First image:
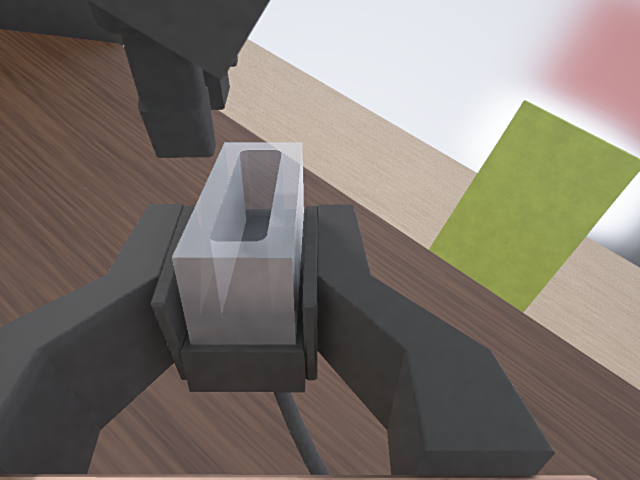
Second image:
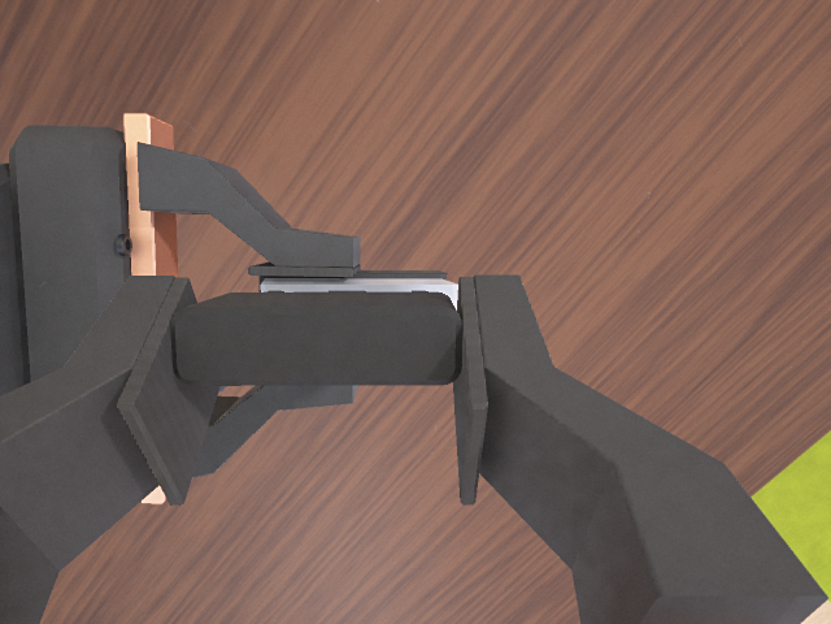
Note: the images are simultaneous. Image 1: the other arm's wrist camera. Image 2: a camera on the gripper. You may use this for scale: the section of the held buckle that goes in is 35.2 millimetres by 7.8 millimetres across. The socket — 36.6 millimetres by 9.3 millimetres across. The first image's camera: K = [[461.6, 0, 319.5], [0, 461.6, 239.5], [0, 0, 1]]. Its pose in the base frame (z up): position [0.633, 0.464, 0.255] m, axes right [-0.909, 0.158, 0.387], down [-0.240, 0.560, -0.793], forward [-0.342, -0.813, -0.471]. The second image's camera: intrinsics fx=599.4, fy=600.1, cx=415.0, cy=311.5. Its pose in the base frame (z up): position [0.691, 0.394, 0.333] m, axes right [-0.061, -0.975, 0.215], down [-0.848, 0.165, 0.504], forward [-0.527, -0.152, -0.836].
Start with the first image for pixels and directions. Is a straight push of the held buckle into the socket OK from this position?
No. Tilt the held buckle's rear end 2 deg right and 11 deg farther from the camera, pivoting on its leading end. Shift the held buckle 6 mm right and 4 mm farther from the camera. Then slide it straight in.
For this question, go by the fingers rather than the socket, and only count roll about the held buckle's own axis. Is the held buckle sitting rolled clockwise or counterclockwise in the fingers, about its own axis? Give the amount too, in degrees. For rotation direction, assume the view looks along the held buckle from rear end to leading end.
0 deg
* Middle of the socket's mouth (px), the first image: (251,187)
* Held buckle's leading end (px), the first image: (203,100)
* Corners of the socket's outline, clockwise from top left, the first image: (240,149), (282,150), (265,241), (206,241)
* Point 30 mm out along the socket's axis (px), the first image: (235,13)
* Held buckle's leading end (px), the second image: (347,310)
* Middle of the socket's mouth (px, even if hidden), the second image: (363,324)
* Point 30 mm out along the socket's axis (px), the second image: (380,349)
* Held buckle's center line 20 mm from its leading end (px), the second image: (334,326)
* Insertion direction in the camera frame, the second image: [-0.19, -0.13, 0.97]
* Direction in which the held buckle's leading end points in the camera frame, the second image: [0.00, -0.13, 0.99]
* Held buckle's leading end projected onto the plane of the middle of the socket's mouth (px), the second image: (341,300)
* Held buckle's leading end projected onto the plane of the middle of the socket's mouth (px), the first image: (217,200)
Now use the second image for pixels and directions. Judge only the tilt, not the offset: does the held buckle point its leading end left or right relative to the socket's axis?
Right
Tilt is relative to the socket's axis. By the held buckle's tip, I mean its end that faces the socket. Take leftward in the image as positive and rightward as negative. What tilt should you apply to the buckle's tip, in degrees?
11°
